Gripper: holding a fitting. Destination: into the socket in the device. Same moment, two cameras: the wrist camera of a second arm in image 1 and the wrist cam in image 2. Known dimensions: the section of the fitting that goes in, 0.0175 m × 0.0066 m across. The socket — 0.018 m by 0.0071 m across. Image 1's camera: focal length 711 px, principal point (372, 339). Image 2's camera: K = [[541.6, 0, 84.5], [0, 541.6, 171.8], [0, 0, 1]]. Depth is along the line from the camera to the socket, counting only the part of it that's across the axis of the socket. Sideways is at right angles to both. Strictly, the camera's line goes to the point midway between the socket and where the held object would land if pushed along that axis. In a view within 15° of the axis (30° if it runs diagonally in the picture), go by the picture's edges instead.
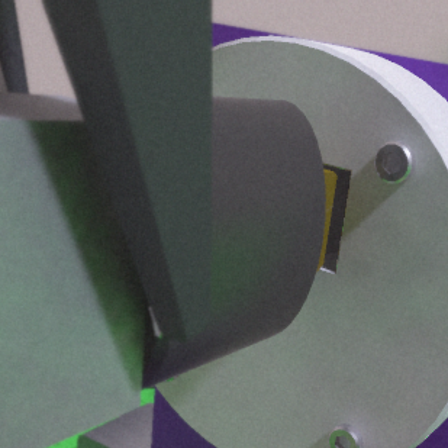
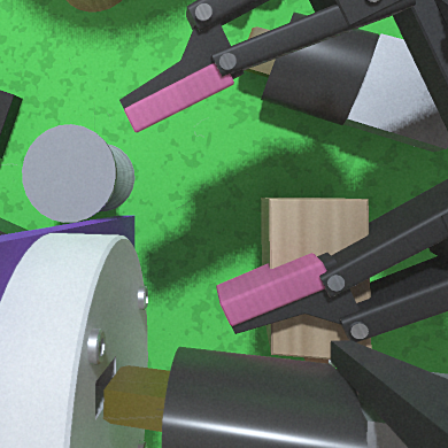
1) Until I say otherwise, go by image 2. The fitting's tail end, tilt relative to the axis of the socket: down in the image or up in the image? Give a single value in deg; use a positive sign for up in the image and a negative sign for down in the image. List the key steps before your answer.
Tip at (112, 391)
50 mm back along its center line: (364, 427)
If it were straight, that would be at (364, 420)
The difference has a component of 7.0 px down in the image
At about 5.69 px/mm, that's 7.0 / 5.69 = 1.2 mm
Its tail end leans asin(1.2 / 50) = 1° that way, so its tip points up in the image
Answer: -1

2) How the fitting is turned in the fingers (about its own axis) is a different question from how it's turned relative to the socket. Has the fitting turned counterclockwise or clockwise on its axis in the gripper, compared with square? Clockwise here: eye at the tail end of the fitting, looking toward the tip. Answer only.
Clockwise

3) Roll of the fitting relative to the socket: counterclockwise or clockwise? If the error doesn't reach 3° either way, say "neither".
neither

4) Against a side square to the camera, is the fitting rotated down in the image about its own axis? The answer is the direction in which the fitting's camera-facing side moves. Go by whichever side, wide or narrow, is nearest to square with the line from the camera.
Yes
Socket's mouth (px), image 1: (324, 218)
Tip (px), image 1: (316, 216)
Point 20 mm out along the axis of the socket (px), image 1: (257, 233)
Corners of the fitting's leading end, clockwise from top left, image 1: (308, 167), (337, 176), (323, 263), (296, 254)
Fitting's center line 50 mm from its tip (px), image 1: (81, 261)
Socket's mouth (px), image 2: (106, 385)
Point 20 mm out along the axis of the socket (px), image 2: (199, 396)
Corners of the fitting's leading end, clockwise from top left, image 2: (120, 367), (119, 392), (103, 418), (104, 389)
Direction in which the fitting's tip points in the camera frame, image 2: [-0.96, -0.03, 0.28]
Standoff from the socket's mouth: 1.4 mm
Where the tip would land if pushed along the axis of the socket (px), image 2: (106, 390)
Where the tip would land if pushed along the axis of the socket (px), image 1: (320, 215)
